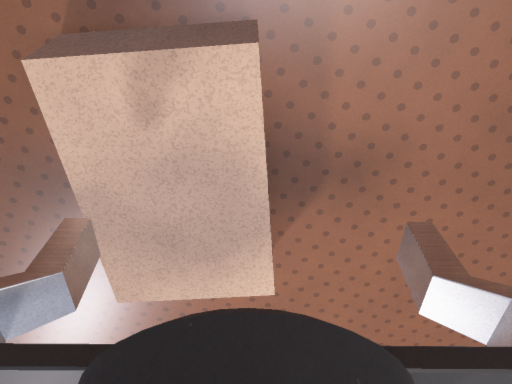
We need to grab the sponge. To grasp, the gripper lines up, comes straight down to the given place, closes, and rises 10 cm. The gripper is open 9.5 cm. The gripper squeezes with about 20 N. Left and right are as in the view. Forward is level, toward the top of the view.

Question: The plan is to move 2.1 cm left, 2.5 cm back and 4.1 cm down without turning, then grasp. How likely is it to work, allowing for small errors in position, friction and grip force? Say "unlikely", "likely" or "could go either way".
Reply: likely
